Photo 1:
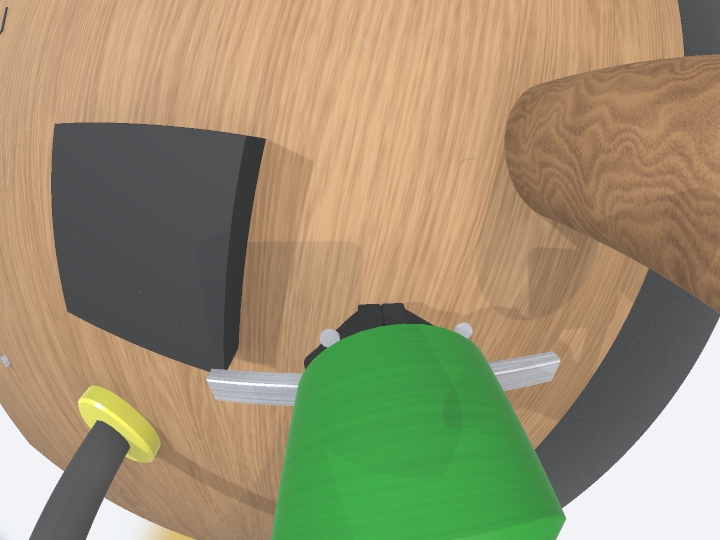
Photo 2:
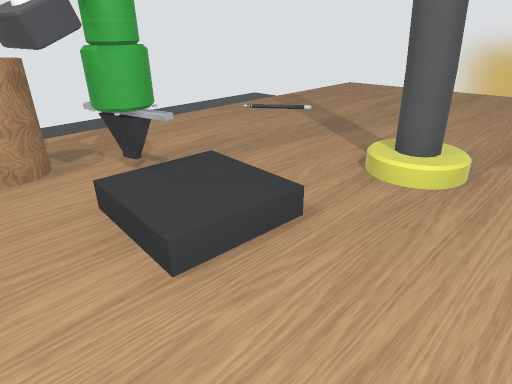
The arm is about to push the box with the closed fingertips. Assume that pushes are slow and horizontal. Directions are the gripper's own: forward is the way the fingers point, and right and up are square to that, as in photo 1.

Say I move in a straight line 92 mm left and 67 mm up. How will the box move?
It slides, and turns counterclockwise by about 30° (seen from above).

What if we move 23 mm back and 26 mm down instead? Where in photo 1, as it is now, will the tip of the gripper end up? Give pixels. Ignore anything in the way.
(384, 393)

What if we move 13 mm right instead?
(411, 309)

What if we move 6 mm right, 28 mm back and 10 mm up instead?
(405, 328)
